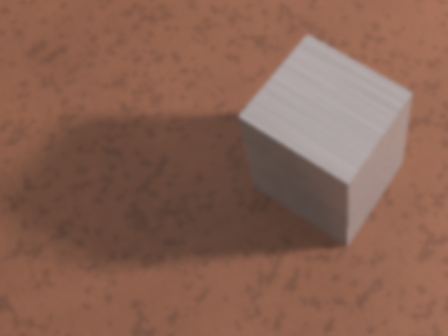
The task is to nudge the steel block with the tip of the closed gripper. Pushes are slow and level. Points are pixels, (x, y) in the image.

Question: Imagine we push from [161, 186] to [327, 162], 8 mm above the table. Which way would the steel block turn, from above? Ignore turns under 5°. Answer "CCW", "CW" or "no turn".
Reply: no turn
